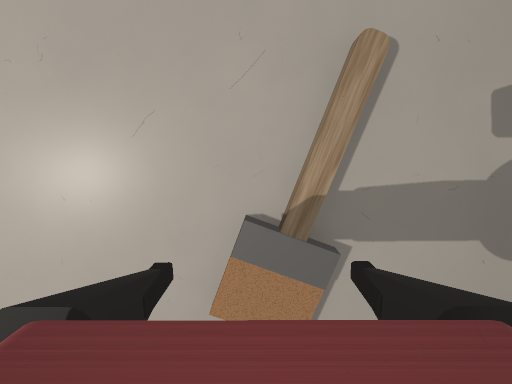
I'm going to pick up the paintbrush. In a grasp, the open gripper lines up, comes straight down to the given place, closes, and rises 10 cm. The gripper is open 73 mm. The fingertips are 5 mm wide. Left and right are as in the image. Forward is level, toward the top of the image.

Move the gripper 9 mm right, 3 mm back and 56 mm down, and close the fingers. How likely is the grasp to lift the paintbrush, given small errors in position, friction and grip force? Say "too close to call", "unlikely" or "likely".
too close to call
